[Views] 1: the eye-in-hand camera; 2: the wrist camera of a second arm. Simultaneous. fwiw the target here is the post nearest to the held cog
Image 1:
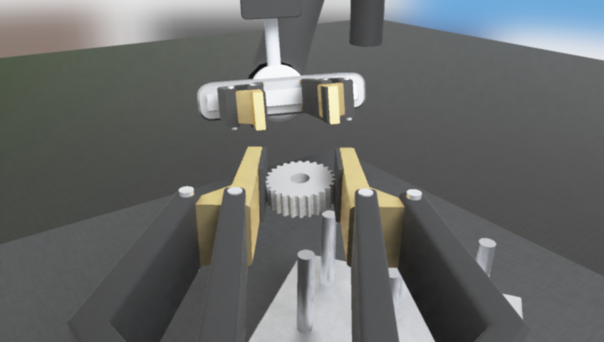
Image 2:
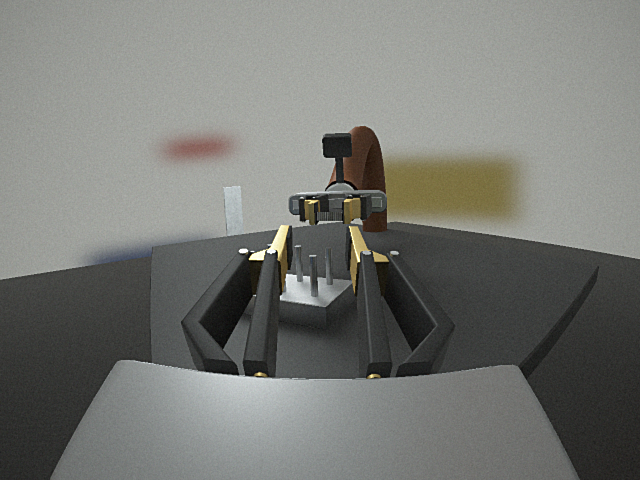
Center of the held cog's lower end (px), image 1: [301, 197]
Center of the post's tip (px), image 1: [306, 254]
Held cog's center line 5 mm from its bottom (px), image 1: [300, 187]
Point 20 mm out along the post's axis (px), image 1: [307, 213]
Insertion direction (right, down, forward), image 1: [-0.01, 0.91, 0.42]
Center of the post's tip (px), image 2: [328, 247]
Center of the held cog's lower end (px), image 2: [329, 220]
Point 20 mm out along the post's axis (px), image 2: [327, 228]
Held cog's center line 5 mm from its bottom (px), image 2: [329, 215]
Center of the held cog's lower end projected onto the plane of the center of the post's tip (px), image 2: [330, 247]
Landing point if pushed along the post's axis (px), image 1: [300, 256]
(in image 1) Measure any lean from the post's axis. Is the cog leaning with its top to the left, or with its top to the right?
Top to the left
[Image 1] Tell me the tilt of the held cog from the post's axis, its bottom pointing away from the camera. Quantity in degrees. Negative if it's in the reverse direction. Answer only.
6
